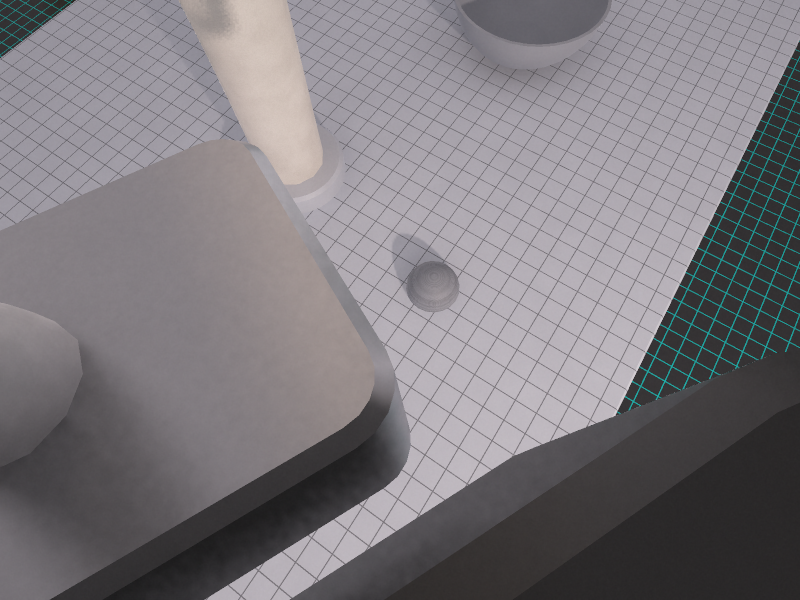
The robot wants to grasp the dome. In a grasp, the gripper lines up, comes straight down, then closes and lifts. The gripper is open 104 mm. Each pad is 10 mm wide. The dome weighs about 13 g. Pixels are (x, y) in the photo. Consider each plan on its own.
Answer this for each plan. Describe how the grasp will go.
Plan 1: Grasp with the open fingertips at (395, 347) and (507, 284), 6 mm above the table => The fingers miss it, and close on air.
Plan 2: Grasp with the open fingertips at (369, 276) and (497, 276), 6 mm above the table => It's held firmly, and lifts cleanly.
